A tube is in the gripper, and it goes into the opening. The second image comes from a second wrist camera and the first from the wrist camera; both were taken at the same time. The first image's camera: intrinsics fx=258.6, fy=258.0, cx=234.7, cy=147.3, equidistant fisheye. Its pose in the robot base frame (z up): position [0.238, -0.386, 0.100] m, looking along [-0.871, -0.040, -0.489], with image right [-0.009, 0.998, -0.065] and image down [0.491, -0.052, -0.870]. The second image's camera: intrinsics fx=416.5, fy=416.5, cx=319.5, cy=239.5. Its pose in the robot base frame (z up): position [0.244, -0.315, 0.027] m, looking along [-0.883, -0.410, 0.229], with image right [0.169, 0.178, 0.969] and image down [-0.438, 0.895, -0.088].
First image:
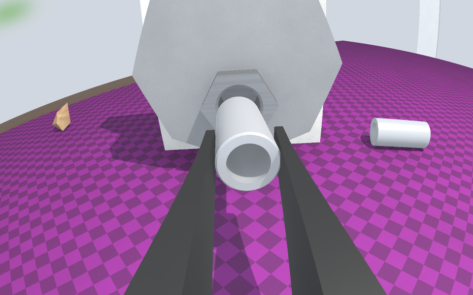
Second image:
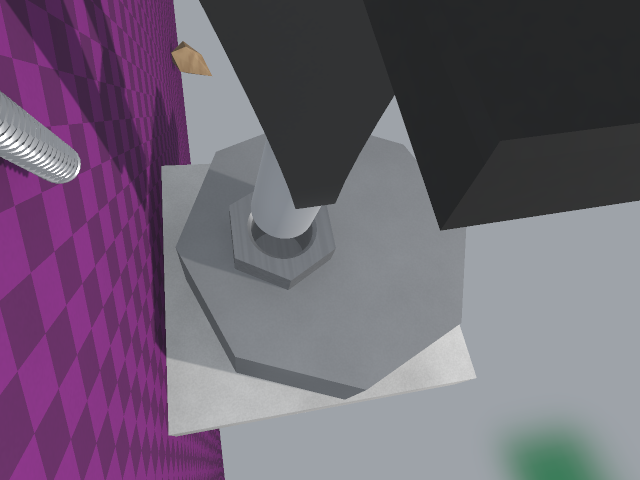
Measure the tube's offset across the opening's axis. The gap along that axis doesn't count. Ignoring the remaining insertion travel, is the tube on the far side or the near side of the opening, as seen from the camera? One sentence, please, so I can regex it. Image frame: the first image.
It is on the far side.
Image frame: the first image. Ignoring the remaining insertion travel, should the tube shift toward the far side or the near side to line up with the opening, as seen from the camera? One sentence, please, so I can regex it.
It should shift toward the near side.
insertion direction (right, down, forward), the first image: [0.01, -0.49, 0.87]
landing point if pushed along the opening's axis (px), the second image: (279, 225)
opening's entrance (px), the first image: (239, 107)
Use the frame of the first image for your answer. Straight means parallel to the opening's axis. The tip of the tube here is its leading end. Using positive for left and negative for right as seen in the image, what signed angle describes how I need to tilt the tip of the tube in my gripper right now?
-4°
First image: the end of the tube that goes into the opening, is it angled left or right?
left
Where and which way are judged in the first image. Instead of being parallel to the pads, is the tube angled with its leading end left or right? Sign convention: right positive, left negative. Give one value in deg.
-4
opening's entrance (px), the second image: (282, 226)
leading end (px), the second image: (282, 209)
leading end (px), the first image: (238, 118)
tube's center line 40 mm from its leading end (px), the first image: (245, 151)
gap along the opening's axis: 12.6 mm
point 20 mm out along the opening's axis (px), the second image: (287, 199)
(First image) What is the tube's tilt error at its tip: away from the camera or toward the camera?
The tip is off by 5° away from the camera.
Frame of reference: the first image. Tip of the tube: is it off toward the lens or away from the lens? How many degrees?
Away from the lens, 5°
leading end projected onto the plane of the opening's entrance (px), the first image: (238, 109)
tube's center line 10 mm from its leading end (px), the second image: (288, 196)
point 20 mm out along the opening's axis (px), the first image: (239, 122)
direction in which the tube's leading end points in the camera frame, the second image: [-0.26, 0.38, 0.89]
